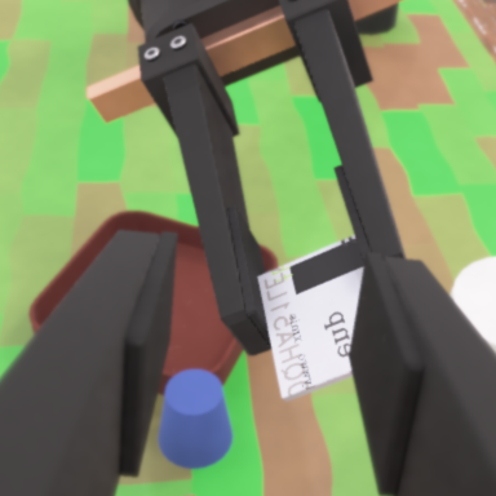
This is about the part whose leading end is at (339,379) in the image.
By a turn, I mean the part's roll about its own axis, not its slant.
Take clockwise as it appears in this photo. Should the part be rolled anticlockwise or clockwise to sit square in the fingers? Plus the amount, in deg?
Clockwise, 5°
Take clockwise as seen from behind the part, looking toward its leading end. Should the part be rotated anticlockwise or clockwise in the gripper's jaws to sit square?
Anticlockwise
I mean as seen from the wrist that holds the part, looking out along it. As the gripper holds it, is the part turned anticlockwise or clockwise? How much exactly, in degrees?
Clockwise, 5°
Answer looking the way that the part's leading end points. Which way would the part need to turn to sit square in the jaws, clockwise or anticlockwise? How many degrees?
Anticlockwise, 5°
